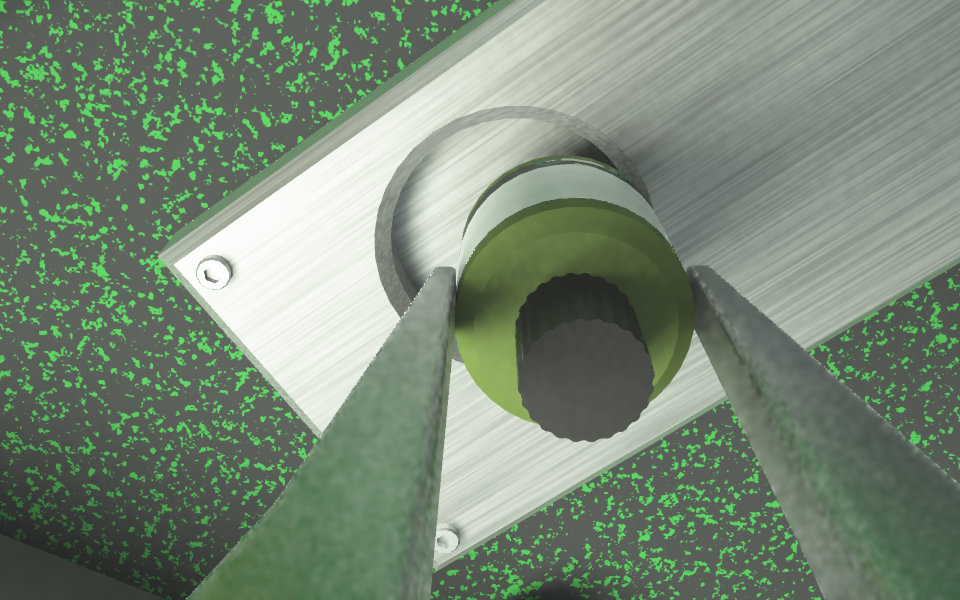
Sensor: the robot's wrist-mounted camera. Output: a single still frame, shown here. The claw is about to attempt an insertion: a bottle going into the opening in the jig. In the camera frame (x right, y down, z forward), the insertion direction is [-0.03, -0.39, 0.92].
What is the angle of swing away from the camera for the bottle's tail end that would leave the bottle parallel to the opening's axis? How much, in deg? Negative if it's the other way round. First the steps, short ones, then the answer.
Leading end at (560, 248)
30 mm back along its center line: (579, 345)
If it were straight, that would be at (588, 354)
The difference has a component of 10.4 px towards the camera
At about 9.19 px/mm, that's 10.4 / 9.19 = 1.1 mm
Its tail end leans asin(1.1 / 30) = 2° that way, so its leading end points away from the camera
So: +2
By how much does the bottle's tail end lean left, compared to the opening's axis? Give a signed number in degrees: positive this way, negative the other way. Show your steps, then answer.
Leading end at (560, 248)
30 mm back along its center line: (579, 345)
If it were straight, that would be at (588, 354)
The difference has a component of 7.6 px left
At about 10.29 px/mm, that's 7.6 / 10.29 = 0.7 mm
Its tail end leans asin(0.7 / 30) = 1° that way, so its leading end points right
So: +1
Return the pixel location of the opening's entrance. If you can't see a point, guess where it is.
(515, 245)
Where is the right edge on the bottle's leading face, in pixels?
(641, 231)
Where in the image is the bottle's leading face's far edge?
(575, 323)
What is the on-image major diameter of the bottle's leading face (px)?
166 px
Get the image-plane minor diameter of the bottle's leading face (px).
156 px
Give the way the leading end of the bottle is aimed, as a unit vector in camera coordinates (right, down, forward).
[0.01, -0.36, 0.93]
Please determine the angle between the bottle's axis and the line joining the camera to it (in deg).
19°
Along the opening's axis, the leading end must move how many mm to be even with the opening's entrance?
3.2 mm
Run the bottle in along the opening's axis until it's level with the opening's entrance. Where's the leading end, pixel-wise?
(557, 240)
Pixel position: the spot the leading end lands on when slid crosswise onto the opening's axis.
(516, 254)
